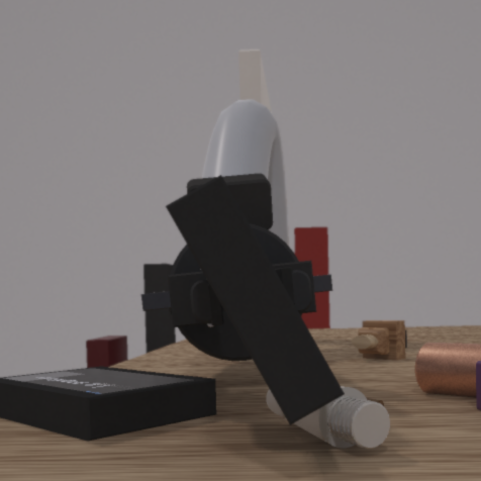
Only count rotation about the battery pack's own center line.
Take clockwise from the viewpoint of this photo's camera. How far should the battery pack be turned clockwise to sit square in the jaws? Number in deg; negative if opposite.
23
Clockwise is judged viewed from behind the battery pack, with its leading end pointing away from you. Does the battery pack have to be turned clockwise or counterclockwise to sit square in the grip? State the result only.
Counterclockwise
